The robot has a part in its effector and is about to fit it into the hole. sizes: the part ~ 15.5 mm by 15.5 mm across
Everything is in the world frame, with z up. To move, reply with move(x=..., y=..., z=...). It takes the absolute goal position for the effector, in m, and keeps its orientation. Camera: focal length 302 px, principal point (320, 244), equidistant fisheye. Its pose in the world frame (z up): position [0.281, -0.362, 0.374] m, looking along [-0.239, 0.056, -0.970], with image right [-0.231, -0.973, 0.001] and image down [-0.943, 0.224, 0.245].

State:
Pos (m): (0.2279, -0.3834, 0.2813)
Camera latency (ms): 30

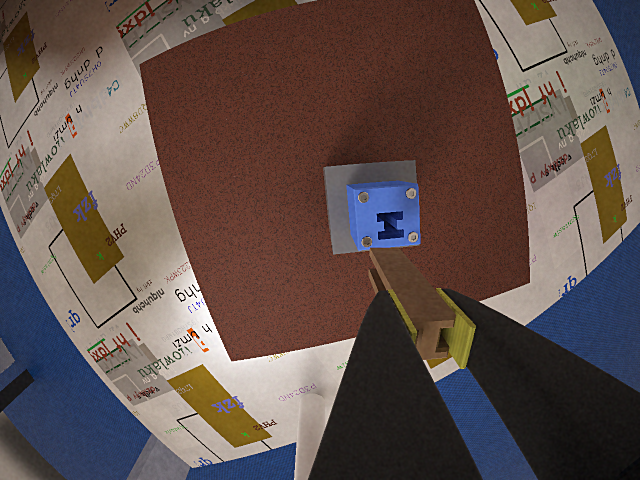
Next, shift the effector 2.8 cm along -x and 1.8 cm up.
move(x=0.1999, y=-0.3834, z=0.2993)
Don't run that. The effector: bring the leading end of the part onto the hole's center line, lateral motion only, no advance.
move(x=0.2390, y=-0.3964, z=0.2813)
